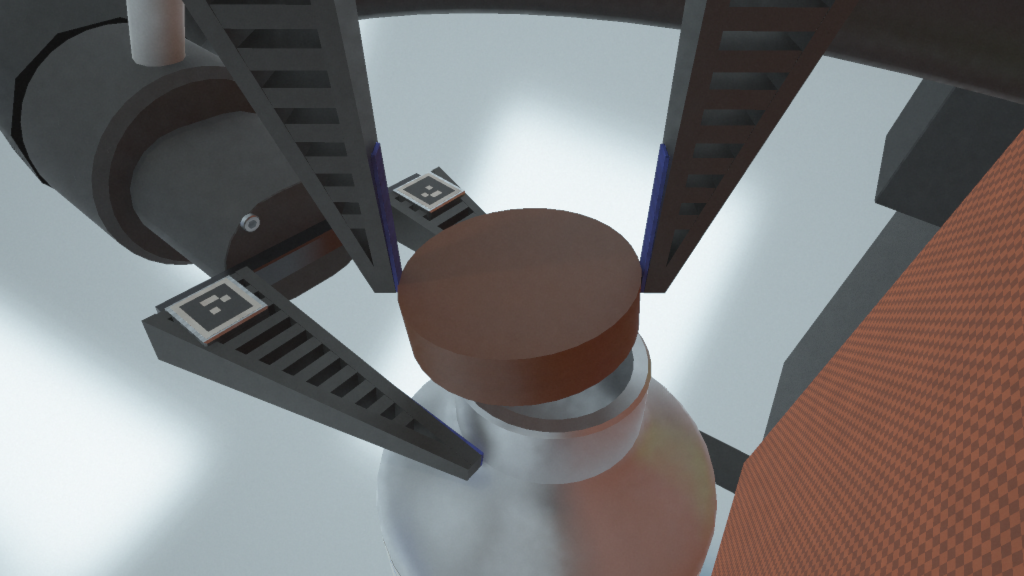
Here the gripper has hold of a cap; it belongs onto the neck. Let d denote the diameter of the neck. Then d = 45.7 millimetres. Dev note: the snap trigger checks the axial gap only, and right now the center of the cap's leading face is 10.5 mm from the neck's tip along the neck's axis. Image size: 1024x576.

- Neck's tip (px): (551,353)
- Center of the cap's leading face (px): (523,317)
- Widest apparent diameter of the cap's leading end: 230 px
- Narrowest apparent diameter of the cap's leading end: 154 px
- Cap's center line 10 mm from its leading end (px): (519,281)
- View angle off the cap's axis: 48.4 degrees
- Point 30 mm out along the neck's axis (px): (556,246)
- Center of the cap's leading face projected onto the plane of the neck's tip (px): (523,351)
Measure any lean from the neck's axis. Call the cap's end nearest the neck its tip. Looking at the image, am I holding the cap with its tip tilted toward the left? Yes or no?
No
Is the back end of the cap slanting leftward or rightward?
It slants leftward.
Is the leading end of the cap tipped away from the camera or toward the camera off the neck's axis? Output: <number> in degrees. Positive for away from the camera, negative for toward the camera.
-0.3
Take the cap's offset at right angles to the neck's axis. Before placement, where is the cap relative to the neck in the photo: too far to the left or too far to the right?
It's too far to the left.
